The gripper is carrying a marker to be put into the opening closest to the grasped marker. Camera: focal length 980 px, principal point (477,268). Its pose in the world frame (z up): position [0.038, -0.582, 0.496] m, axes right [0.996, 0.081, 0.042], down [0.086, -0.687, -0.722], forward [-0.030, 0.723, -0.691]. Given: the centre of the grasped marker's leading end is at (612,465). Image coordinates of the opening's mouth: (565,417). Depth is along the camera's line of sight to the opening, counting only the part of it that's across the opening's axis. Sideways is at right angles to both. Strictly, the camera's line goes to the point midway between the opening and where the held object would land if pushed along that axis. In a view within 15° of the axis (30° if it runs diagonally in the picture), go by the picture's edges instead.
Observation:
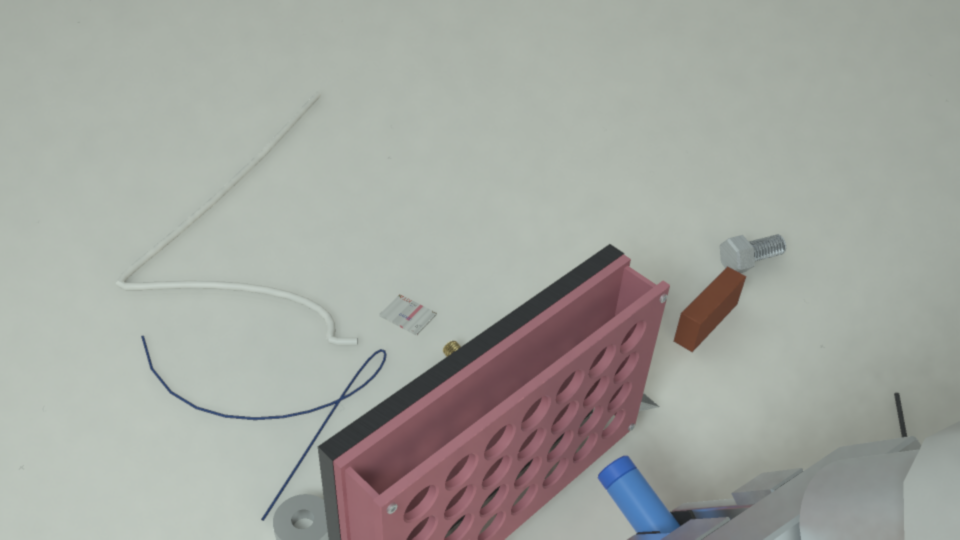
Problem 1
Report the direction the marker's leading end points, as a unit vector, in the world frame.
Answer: [-0.61, 0.75, 0.24]
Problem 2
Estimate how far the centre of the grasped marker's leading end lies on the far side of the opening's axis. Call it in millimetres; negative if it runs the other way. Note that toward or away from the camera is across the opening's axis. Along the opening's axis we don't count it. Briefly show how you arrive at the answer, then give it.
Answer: Leading end at (612,465), opening at (565,417)
Gap along the axis ≈ 35.9 mm
Pushed straight in, it lands at (558,422)
Its miss has a component of 1.9 px to the near side
Scale that way ≈ 0.69 px/mm
Offset = 1.9 / 0.69 = 2.8 mm
So: -2.8
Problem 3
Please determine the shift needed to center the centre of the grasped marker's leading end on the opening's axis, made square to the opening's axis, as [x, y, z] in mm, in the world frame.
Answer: [3.3, 3.8, -0.1]
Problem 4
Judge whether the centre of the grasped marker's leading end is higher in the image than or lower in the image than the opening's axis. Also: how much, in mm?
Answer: 4.2 mm lower
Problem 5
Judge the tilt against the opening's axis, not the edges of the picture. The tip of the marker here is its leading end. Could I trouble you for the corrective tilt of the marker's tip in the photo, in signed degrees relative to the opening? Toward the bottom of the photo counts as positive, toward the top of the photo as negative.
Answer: +15°
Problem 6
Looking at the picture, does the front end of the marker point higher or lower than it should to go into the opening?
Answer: higher
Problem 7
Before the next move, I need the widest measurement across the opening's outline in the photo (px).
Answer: 37
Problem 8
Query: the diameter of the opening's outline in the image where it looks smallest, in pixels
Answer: 13
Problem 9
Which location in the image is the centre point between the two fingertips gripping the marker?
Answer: (660,538)
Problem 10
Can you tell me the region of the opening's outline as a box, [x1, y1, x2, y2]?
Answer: [552, 402, 577, 432]
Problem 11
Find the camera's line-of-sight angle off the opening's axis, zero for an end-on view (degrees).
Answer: 69
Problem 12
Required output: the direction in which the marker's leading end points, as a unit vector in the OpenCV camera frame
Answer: [-0.54, -0.74, 0.39]
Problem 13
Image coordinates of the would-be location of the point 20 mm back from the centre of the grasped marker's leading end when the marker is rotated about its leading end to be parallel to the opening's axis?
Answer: (643,491)
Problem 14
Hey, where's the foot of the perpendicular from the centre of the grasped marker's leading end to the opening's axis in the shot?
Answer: (618,460)
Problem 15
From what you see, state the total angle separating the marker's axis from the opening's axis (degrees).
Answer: 17
